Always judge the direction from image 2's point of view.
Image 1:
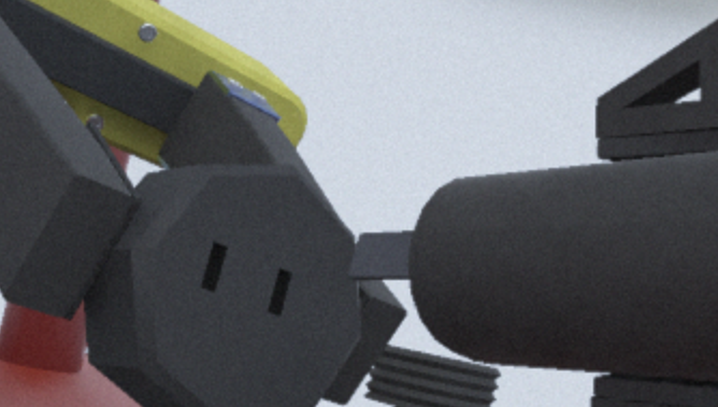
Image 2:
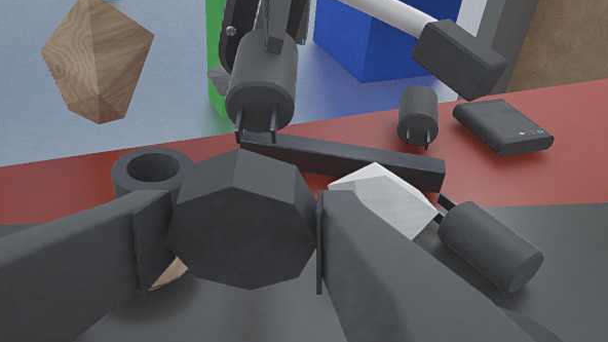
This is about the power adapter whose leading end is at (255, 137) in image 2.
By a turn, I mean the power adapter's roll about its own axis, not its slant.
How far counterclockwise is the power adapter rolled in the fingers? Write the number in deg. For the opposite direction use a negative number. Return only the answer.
19.2

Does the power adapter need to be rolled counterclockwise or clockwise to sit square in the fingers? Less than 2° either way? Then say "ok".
clockwise

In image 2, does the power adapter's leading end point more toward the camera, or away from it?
toward
